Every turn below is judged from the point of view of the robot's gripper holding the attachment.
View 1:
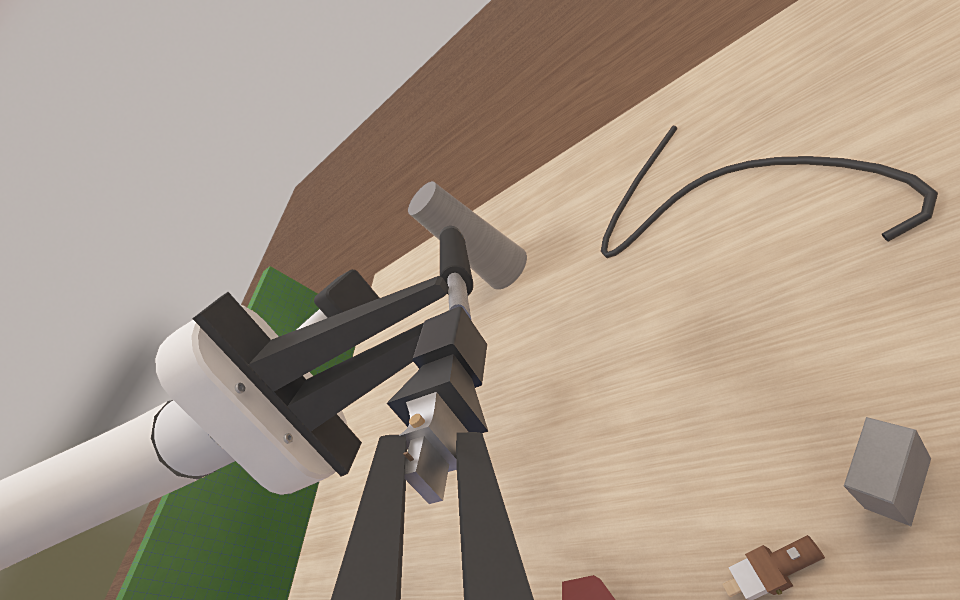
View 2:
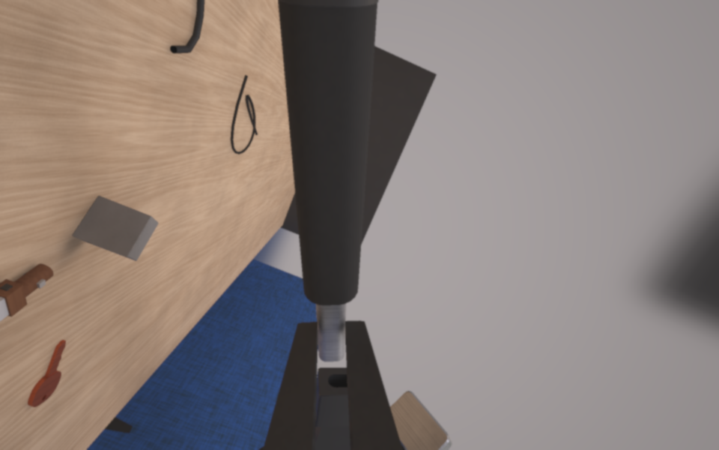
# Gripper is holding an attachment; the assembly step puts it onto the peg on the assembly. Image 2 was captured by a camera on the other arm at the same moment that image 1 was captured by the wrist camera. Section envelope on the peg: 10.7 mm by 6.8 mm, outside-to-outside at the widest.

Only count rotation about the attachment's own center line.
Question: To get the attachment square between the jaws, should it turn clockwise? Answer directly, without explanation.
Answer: yes
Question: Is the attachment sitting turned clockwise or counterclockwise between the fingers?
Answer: counterclockwise
